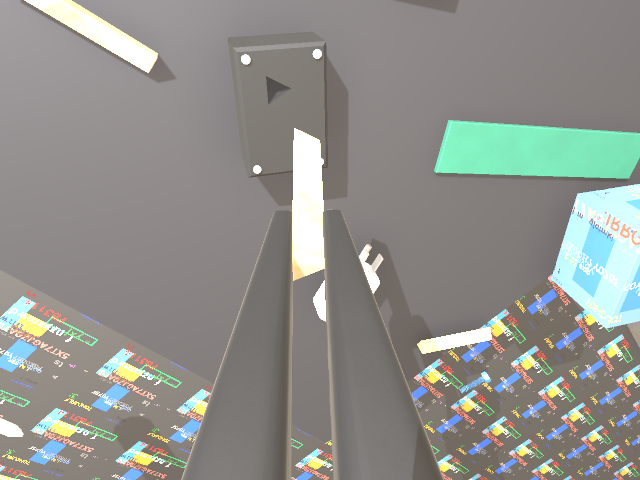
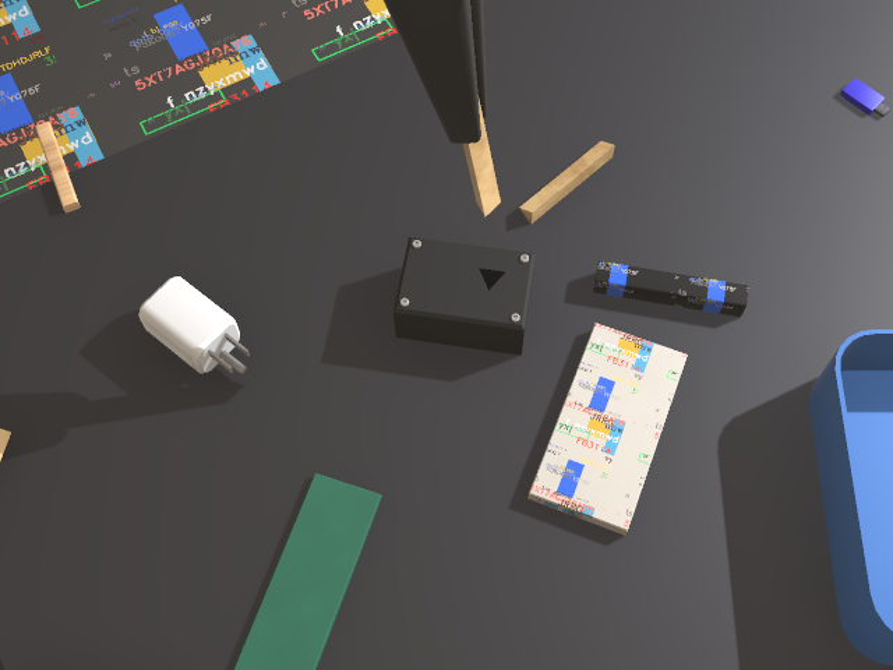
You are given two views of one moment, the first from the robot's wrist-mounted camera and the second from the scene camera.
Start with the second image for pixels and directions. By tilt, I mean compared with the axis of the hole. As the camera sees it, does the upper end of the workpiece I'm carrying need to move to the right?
Yes
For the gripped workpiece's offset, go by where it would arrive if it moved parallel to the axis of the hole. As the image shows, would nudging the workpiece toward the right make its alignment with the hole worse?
No
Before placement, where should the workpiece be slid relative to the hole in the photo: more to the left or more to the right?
It should be slid more to the right.
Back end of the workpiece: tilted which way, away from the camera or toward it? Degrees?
Away from the camera, 14°
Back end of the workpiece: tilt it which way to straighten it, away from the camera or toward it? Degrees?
Toward the camera, 14°
